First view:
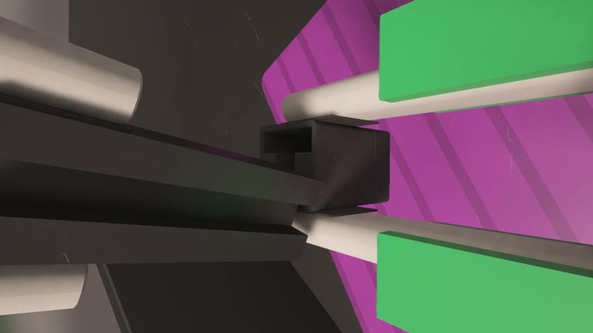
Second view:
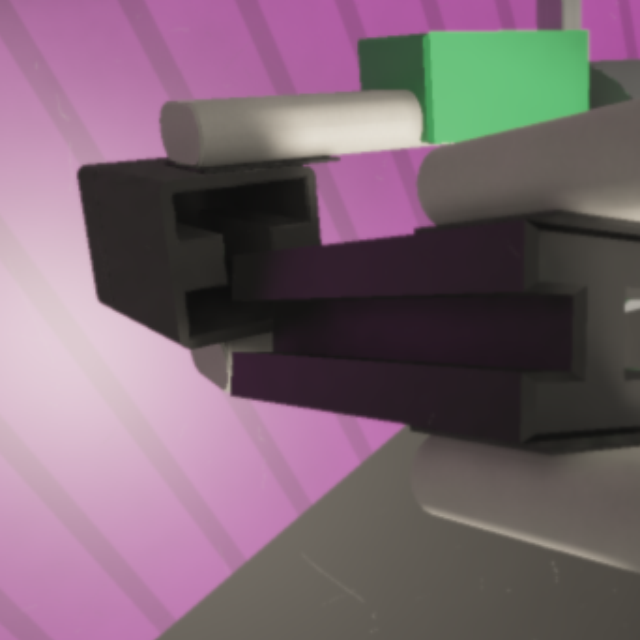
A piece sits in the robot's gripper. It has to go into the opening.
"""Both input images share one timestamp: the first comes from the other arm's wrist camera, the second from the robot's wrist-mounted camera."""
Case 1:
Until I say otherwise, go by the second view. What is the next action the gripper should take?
Swing the piece's back end 10° toward the bottom of the picture and 4° away from the viewer, pivoting on its leading end. Twist it 13° anticlockwise, as seen from its back end. Move the piece 10 mm toward the top of the picture and 12 mm toward the viewer. Then slide it straight in.
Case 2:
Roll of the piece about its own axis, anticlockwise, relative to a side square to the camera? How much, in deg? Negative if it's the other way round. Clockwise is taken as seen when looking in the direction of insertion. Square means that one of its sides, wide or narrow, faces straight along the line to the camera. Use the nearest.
0
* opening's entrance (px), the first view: (284, 165)
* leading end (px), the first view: (289, 208)
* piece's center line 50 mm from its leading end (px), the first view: (135, 186)
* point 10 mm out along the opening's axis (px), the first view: (262, 165)
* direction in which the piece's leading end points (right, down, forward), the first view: [0.70, 0.19, 0.68]
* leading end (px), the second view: (292, 327)
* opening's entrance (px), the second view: (250, 255)
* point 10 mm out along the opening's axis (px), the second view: (275, 263)
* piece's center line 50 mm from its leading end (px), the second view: (453, 330)
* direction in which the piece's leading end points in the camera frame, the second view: [-0.64, -0.02, 0.77]
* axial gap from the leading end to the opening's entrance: 3 mm
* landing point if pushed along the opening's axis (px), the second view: (285, 324)
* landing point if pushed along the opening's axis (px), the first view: (295, 207)
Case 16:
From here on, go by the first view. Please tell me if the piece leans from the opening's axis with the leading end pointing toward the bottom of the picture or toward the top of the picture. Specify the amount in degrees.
down, 11°
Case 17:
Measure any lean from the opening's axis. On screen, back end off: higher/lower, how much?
Higher, 11°
